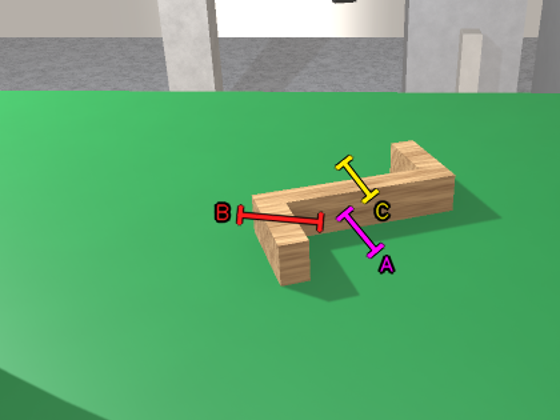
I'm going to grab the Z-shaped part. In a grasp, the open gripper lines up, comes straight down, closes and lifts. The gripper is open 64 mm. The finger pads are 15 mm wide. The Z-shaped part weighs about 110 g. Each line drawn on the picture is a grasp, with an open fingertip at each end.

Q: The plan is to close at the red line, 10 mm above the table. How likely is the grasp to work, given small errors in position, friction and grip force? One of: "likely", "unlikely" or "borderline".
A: unlikely
